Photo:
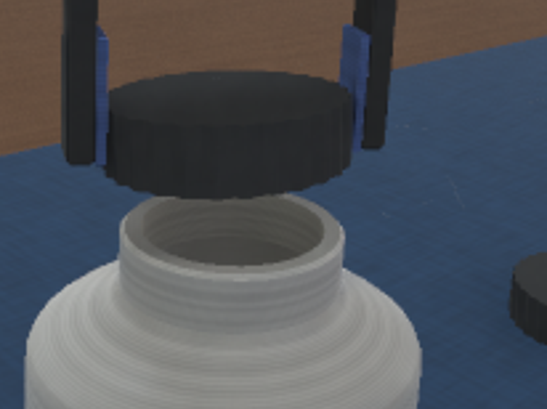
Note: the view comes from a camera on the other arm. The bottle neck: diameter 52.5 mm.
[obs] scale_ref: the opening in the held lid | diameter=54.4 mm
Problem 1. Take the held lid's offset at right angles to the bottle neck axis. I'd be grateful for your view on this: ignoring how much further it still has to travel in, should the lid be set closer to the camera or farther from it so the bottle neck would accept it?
closer

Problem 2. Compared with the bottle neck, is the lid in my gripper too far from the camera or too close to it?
It's too far from the camera.

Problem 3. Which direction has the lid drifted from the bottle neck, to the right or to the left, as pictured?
It has drifted to the left.

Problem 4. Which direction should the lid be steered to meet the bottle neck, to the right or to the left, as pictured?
It should be steered to the right.

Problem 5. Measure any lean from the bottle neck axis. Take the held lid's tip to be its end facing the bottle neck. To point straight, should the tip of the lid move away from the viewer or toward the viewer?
away

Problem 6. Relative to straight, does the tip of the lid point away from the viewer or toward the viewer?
toward

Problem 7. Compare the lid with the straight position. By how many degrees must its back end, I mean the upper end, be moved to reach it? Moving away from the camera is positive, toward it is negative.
-3°

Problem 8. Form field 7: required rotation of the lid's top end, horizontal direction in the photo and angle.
Right, 4°

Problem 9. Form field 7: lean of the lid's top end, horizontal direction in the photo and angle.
Left, 4°
